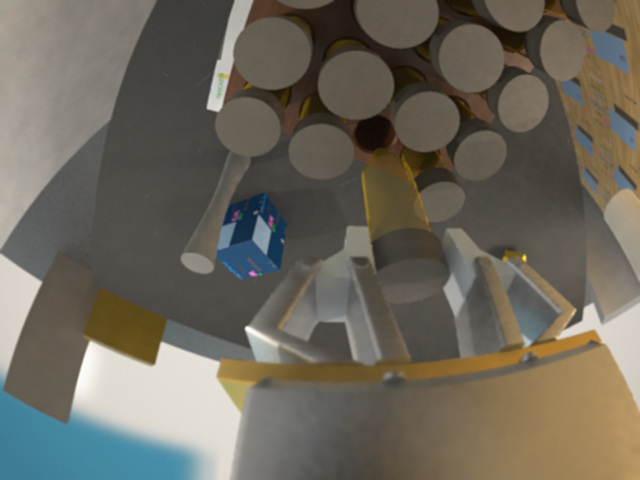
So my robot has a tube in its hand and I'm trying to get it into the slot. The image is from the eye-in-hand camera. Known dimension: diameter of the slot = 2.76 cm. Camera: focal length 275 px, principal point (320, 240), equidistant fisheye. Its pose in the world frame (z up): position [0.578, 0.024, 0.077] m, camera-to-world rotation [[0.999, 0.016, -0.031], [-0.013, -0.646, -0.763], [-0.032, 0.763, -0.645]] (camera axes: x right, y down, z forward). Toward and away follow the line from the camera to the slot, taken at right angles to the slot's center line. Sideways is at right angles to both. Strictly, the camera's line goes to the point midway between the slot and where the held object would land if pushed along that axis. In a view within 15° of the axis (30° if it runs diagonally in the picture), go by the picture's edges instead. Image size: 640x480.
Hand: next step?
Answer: It's lined up and straight, so push it straight in.
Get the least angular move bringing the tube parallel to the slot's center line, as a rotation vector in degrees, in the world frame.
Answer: [0, 0, 0]
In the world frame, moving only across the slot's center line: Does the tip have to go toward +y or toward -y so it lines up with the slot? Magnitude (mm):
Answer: 0.1 mm +y
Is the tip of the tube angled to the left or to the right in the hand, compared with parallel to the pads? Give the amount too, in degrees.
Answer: 0°
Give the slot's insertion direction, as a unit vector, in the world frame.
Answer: [0.00, 0.00, -1.00]
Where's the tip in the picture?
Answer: (380, 152)
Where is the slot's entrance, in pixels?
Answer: (375, 134)
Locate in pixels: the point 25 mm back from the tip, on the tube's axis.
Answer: (386, 177)
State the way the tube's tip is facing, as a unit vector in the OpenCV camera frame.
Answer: [0.03, -0.76, 0.64]
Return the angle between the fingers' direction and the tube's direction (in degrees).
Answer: 15
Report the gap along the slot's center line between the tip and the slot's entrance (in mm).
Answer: 22.7
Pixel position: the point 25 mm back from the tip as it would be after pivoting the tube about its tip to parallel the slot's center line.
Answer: (386, 177)
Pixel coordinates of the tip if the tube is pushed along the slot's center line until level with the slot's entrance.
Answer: (375, 135)
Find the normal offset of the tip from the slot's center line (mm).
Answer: 0.1
